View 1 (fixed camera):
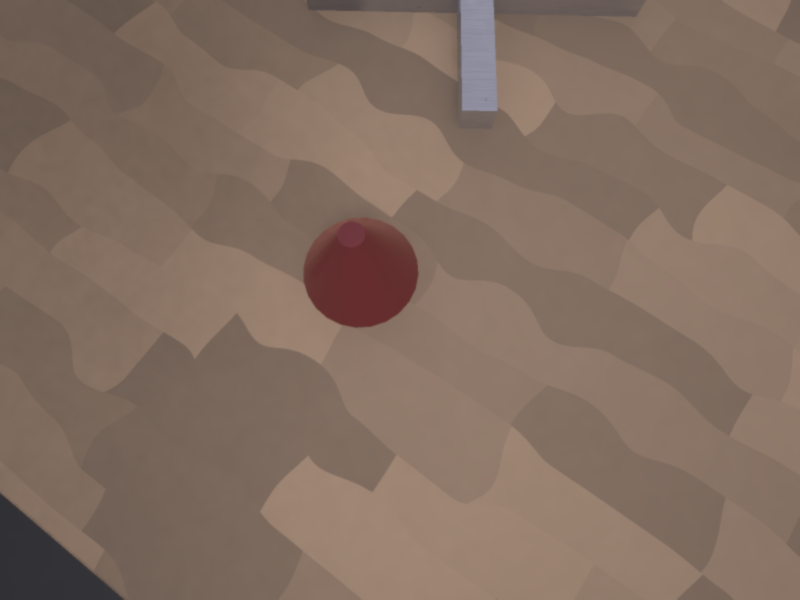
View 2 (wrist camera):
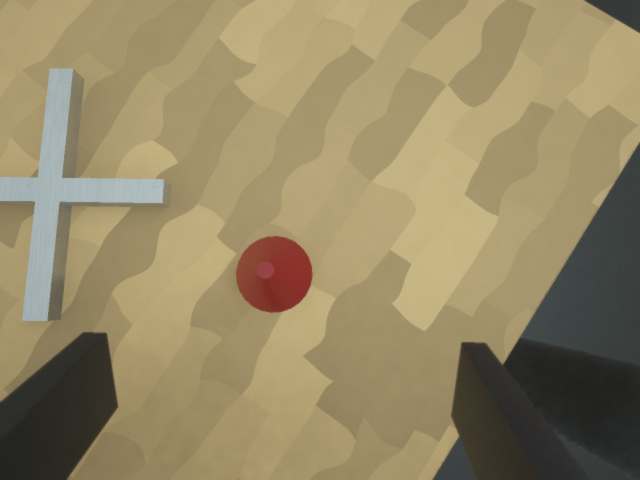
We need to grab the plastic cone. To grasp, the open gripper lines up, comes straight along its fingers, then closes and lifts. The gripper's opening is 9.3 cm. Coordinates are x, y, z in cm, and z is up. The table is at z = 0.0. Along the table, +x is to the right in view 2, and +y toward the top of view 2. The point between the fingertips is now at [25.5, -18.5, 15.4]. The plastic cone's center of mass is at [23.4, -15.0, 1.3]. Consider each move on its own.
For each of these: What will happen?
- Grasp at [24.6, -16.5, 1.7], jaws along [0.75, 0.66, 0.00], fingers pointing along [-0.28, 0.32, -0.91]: It slips out as the fingers close.
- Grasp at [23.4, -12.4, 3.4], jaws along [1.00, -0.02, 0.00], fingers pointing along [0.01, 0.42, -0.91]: The fingers miss it, and close on air.
